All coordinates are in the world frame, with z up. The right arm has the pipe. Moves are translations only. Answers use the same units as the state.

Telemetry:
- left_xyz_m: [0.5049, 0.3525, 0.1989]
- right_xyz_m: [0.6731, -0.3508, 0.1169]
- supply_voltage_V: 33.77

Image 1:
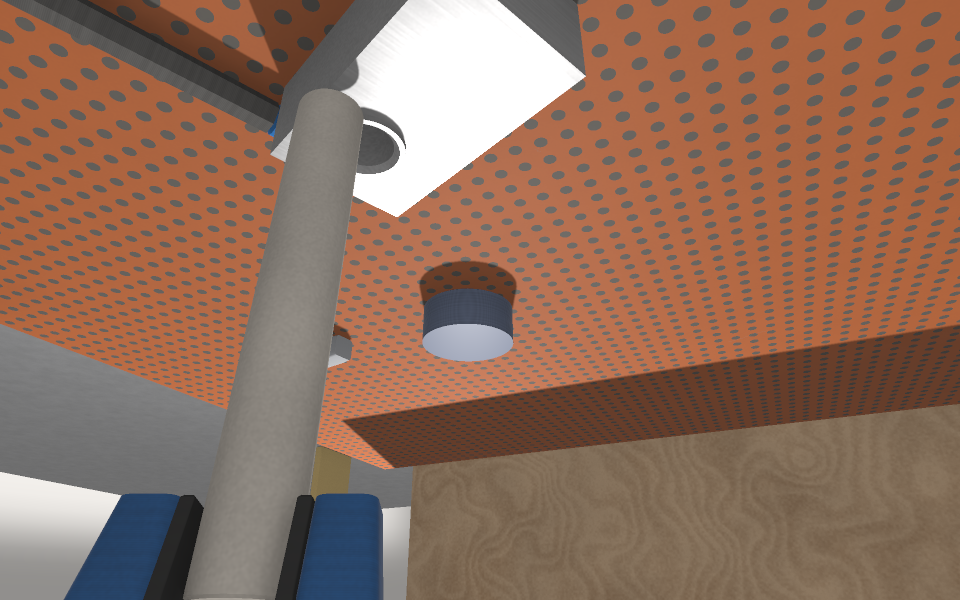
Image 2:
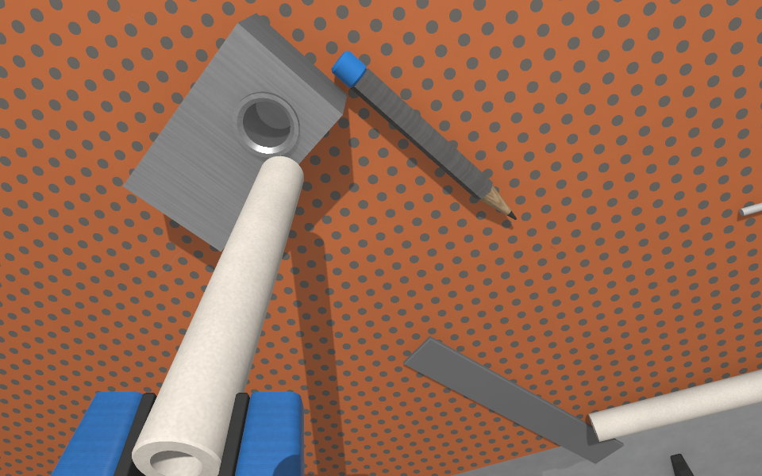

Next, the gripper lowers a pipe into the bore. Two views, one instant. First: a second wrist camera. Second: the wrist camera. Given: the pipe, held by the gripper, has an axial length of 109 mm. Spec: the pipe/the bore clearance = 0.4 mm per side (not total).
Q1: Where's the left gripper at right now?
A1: [0.5049, 0.3525, 0.1989]
